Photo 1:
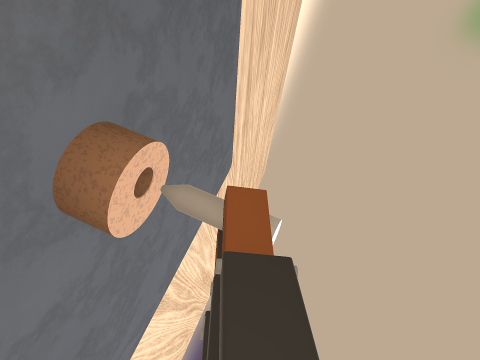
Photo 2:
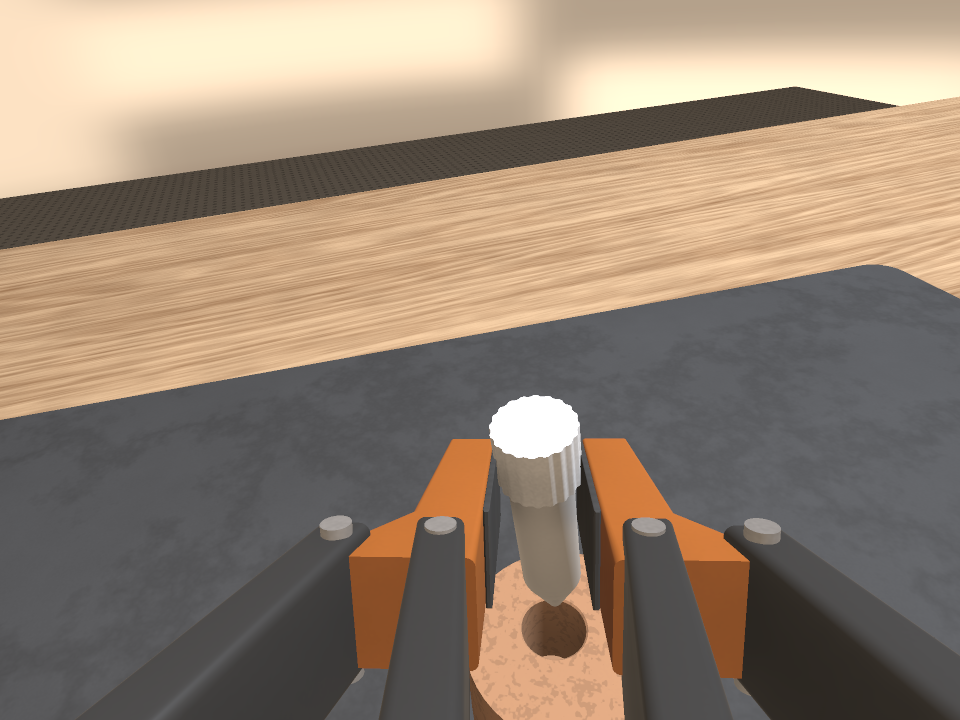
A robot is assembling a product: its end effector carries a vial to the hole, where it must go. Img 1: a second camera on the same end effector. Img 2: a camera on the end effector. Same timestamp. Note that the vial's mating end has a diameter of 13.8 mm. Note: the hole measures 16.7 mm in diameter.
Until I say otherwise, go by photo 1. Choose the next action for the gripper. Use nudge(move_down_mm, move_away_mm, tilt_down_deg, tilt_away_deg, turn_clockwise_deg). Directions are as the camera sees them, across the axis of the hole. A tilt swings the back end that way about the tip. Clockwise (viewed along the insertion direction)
nudge(1.0, -1.2, -1, 6, 0)
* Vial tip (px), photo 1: (162, 188)
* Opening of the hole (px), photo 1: (144, 182)
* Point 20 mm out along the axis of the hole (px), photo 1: (179, 197)
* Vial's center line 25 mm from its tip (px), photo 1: (205, 207)
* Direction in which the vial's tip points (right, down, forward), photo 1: [-0.90, -0.36, 0.26]
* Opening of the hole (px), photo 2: (553, 627)
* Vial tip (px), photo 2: (555, 599)
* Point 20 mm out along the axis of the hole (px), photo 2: (554, 578)
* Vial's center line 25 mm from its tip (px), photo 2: (547, 539)
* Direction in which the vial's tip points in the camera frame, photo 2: [0.14, 0.78, 0.60]
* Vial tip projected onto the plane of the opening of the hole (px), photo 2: (554, 622)
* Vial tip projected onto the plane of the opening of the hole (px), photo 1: (146, 181)
